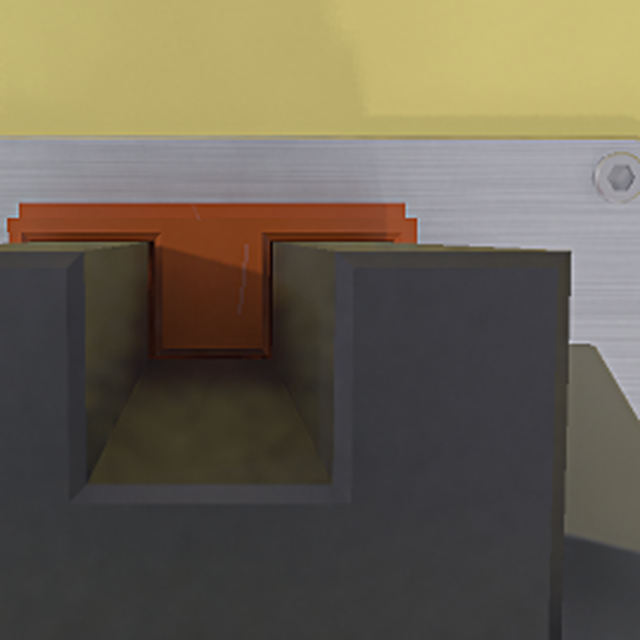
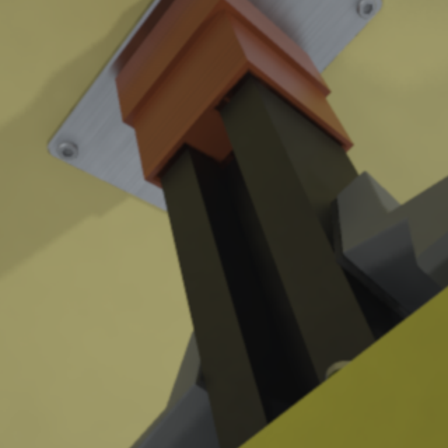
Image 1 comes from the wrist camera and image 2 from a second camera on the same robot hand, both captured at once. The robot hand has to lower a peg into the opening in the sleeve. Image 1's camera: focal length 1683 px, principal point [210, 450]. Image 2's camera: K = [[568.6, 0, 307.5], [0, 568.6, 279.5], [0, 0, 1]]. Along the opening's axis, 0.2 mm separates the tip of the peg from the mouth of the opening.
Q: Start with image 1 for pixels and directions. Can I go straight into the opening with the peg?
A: Yes. It's lined up and straight, so push it straight in.
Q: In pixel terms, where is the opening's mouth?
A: [212, 421]
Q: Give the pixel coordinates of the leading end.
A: [210, 419]
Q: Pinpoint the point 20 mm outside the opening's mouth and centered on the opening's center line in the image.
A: [212, 446]
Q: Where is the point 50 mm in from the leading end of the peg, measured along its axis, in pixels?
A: [210, 497]
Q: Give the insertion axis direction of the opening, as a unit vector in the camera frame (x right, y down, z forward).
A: [0.00, -0.13, 0.99]
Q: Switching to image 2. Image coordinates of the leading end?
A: [254, 162]
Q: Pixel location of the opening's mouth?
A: [253, 161]
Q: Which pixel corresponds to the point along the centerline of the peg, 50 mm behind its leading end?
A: [311, 303]
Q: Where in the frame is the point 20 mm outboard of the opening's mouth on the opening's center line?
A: [273, 210]
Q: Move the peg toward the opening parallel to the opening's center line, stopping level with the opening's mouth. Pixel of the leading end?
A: [254, 161]
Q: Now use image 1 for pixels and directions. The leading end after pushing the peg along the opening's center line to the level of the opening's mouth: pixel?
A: [210, 419]
